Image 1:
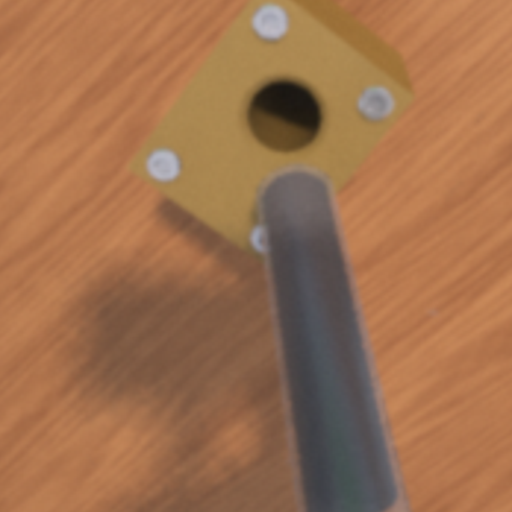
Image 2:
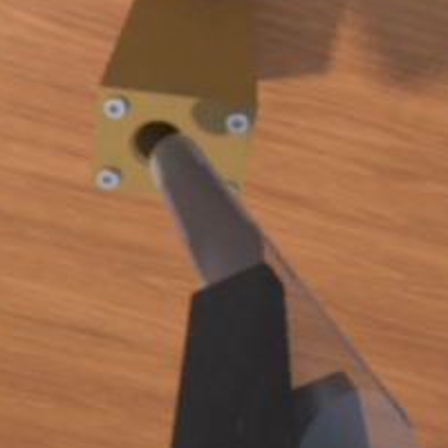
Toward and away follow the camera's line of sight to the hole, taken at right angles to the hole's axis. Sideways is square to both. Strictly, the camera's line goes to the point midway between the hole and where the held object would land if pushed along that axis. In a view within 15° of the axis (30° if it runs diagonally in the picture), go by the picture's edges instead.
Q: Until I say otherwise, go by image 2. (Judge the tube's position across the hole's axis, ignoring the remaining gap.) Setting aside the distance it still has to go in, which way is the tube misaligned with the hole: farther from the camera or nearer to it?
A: Nearer
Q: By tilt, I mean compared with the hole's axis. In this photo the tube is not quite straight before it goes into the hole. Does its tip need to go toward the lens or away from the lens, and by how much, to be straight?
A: Toward the lens, 27°
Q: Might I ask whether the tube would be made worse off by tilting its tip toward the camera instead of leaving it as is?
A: No
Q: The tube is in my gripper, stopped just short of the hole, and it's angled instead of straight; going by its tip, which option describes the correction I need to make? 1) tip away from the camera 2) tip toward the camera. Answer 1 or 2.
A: 2
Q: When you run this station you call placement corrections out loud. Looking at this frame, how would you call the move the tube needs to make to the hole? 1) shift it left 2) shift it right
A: 1
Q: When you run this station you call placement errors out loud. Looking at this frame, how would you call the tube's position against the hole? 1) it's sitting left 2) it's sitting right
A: 2
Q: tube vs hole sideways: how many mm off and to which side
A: 5.3 mm, right
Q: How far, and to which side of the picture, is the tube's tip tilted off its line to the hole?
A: 12° to the left
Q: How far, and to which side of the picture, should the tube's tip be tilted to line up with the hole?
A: 12° to the right
